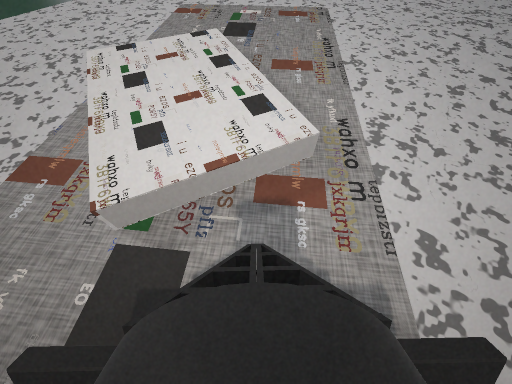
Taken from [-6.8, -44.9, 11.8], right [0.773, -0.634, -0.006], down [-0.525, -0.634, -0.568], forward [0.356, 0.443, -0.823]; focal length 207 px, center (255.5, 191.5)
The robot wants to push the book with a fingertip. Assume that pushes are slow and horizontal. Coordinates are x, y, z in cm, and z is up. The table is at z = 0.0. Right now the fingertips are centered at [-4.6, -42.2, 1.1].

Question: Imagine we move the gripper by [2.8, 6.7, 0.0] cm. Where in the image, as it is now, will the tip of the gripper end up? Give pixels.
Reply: [226, 156]

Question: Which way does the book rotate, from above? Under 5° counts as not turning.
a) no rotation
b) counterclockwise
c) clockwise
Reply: a

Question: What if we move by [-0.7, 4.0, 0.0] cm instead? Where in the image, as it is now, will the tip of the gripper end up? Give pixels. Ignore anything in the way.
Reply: [205, 208]

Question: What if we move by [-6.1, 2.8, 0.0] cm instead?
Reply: [120, 287]
